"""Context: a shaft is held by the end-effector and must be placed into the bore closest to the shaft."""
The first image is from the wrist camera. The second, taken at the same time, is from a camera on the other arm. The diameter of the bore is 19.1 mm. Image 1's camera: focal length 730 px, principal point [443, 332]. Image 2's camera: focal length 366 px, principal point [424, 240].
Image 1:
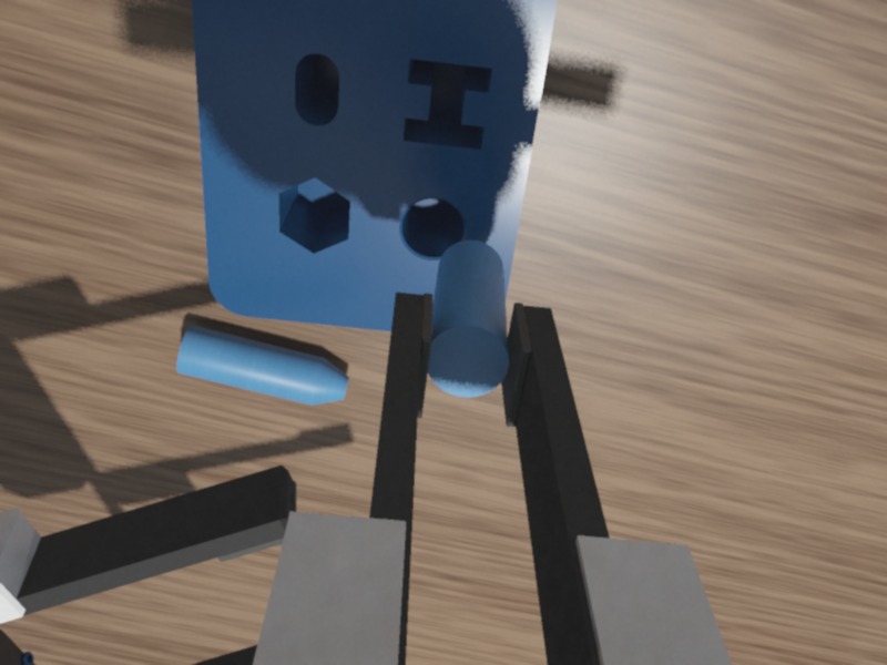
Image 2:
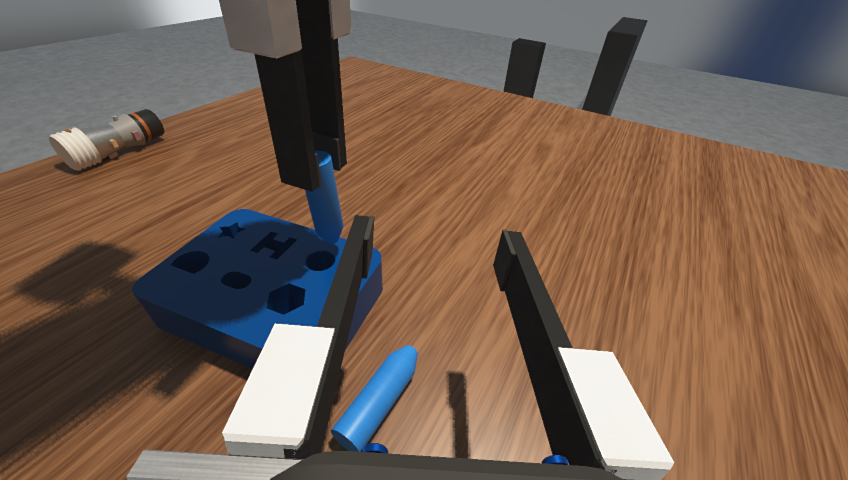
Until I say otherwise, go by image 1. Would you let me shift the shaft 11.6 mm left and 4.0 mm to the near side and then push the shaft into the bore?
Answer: Yes. It's already straight, so go ahead.
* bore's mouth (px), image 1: [432, 229]
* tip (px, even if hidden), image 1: [471, 255]
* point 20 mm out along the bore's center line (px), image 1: [430, 257]
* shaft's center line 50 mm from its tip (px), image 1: [468, 338]
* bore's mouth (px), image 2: [320, 260]
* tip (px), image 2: [332, 239]
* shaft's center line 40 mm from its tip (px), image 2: [321, 190]
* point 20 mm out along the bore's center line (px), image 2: [315, 237]
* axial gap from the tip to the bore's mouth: 9.6 mm
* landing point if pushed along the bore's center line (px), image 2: [333, 250]
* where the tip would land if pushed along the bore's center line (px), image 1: [470, 242]
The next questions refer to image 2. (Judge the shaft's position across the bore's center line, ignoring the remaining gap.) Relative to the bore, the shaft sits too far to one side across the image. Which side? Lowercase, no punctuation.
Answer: right
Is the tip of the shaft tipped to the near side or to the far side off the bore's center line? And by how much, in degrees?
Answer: 0°
